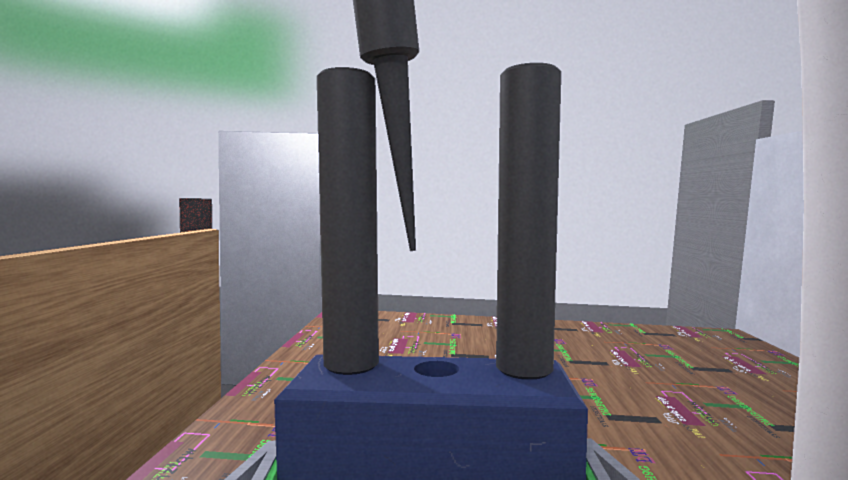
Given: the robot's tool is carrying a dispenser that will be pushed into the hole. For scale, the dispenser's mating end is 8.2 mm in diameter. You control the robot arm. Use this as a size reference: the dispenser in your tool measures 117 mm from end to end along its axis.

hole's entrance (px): [436, 368]
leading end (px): [413, 250]
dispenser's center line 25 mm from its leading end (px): [401, 149]
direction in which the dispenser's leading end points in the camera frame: [0.11, 0.98, 0.18]
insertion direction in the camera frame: [0.00, 0.99, 0.10]
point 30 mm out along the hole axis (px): [436, 249]
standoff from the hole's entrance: 29.4 mm
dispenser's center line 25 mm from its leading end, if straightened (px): [412, 148]
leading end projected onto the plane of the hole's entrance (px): [413, 364]

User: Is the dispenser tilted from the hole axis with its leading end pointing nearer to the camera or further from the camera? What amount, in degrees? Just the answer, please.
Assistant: 4 degrees further

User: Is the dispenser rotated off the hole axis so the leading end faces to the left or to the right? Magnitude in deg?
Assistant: 6 degrees right

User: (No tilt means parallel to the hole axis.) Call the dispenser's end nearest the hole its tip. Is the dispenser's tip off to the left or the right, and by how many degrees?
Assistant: The right, 6°

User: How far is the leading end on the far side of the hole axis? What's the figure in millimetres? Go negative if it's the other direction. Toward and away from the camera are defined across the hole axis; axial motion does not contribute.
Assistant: 2.8
